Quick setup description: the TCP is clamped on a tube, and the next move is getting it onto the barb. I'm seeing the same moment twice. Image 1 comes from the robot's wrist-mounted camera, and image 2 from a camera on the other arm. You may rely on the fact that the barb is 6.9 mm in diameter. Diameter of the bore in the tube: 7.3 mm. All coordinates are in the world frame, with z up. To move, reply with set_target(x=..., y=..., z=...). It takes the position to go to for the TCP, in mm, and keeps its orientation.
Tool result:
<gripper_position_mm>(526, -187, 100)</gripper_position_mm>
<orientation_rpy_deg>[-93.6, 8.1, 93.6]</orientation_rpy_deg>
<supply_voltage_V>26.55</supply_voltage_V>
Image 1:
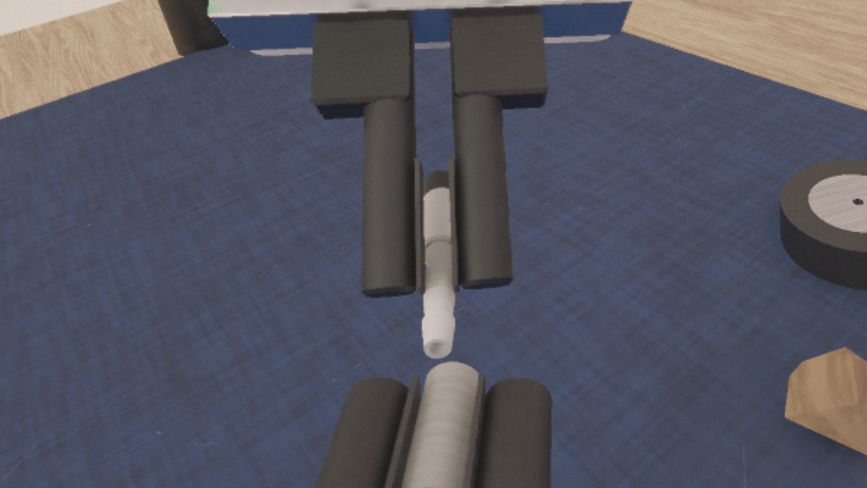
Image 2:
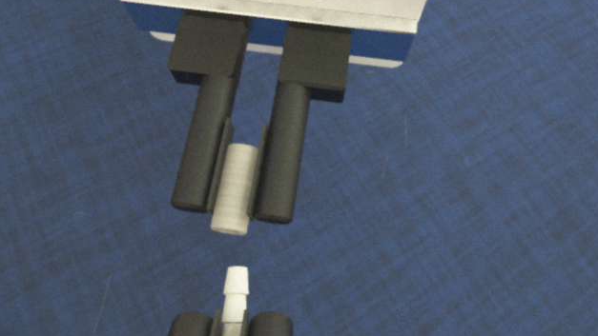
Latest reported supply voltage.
26.55 V
